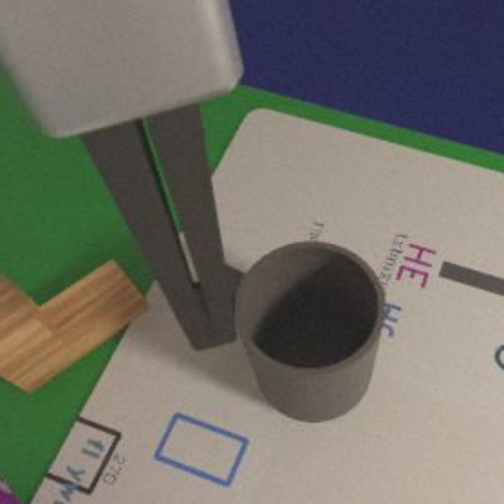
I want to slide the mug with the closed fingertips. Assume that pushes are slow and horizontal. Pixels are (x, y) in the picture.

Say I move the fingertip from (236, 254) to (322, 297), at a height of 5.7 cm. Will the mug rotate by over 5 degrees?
Yes.

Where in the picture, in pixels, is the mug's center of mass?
(303, 339)

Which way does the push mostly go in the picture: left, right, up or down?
right
